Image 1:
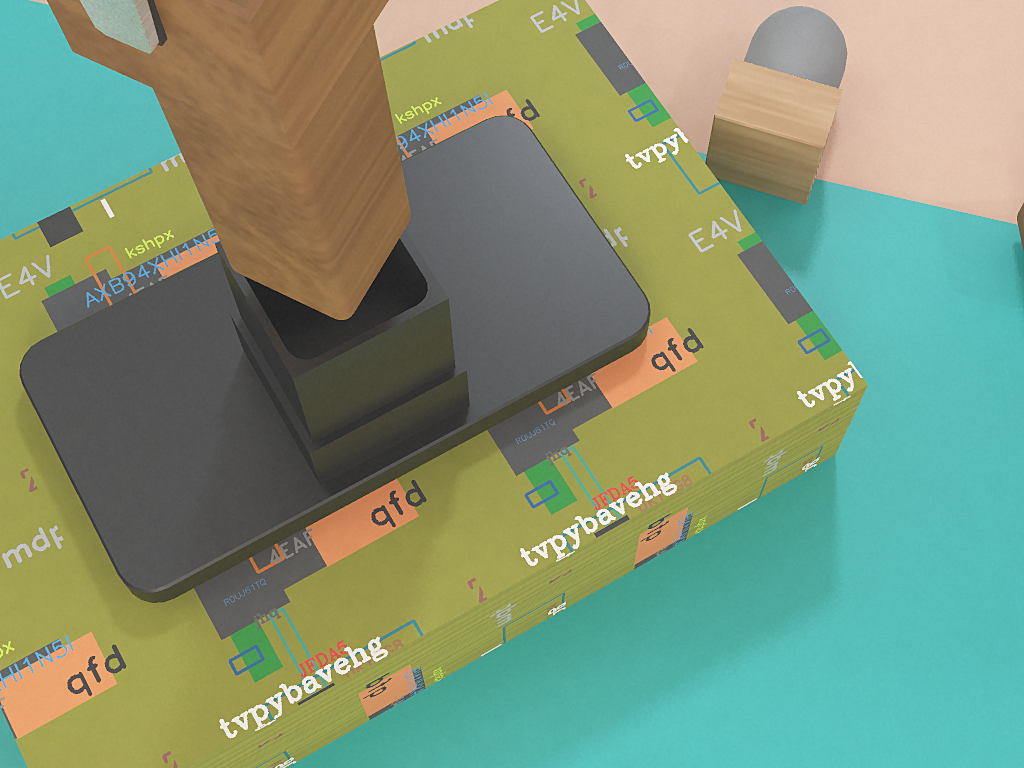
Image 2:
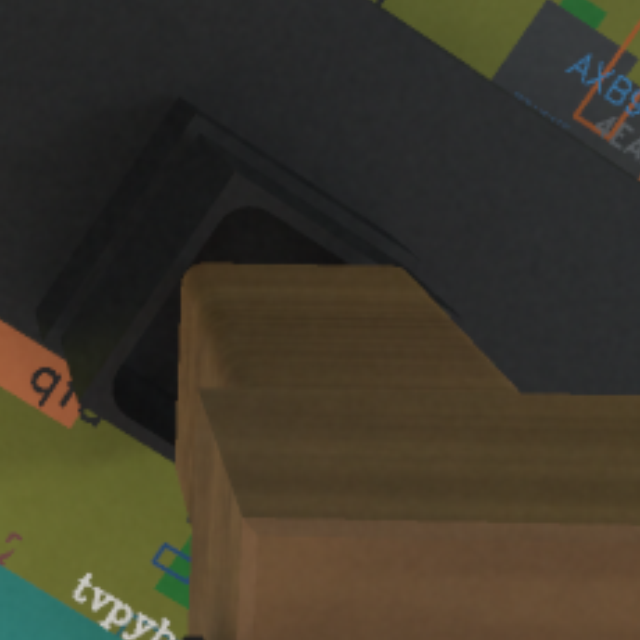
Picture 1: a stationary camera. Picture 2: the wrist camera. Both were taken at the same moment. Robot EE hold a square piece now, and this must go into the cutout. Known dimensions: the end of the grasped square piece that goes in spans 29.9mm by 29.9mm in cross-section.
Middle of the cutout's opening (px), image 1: [330, 270]
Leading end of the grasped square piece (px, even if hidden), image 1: [321, 240]
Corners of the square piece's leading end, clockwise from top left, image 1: [298, 163], [410, 214], [345, 320], [232, 267]
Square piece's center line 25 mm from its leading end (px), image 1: [303, 183]
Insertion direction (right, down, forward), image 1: [0.01, 0.41, 0.91]
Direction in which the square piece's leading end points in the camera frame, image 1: [0.04, 0.38, 0.93]
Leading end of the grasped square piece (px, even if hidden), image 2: [291, 374]
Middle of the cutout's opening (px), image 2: [271, 362]
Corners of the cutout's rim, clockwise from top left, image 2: [239, 192], [444, 325], [301, 525], [98, 398]
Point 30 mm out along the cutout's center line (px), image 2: [311, 425]
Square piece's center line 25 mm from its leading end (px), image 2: [320, 427]
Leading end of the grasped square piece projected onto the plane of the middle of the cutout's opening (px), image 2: [277, 353]
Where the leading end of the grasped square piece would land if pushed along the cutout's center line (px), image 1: [327, 265]
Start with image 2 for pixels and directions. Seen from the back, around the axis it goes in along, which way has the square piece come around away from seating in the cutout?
Counterclockwise
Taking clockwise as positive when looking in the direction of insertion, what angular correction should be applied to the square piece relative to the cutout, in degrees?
32°
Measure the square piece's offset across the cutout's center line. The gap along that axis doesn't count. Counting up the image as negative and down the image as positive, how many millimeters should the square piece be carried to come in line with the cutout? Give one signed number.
+1.3 mm
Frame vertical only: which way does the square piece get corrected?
Toward the bottom
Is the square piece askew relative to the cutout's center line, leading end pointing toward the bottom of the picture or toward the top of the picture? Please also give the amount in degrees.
1° down
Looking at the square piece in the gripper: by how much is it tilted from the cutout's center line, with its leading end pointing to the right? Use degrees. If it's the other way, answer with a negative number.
2
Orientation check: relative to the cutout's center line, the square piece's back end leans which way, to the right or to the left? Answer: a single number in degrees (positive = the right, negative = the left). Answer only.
-2
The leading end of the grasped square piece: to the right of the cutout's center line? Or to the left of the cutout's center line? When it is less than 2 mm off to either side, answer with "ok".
ok
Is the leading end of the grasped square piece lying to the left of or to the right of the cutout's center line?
Right
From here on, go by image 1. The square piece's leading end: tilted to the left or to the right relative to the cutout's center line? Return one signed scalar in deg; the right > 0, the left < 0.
2
